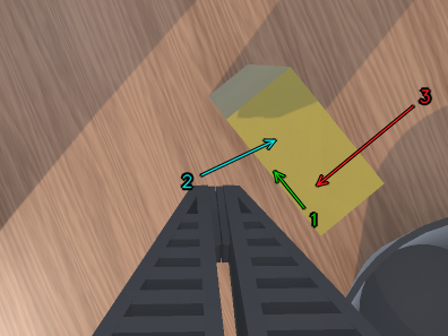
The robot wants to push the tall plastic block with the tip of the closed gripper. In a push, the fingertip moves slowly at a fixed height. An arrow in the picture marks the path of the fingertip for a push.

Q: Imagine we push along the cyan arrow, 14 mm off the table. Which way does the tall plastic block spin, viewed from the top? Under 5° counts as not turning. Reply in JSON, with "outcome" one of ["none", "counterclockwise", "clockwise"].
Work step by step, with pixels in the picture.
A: The push goes from [201, 175] to [274, 140].
In the picture, it goes mostly right.
The center of mass is at [275, 129]. Projected to the push's height, it's at [261, 118].
The push's line passes below the center of mass.
Pushing right, below the center of mass, turns it counterclockwise.
Answer: {"outcome": "counterclockwise"}
